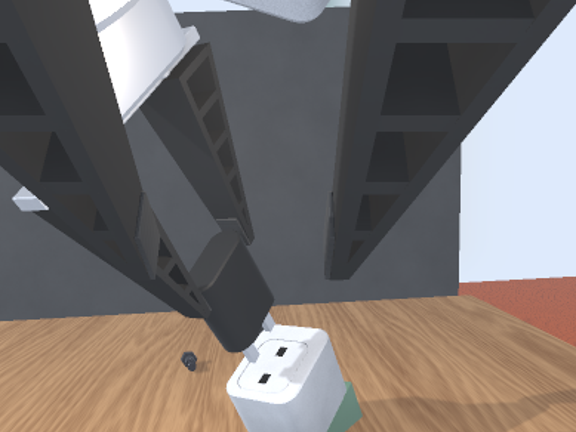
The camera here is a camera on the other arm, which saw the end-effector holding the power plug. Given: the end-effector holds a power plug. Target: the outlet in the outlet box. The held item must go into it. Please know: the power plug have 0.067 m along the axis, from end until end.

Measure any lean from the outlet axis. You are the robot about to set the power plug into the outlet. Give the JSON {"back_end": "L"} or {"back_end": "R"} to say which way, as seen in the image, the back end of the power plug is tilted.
{"back_end": "L"}
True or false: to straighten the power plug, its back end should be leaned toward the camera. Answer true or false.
false
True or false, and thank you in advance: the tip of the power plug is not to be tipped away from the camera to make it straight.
True
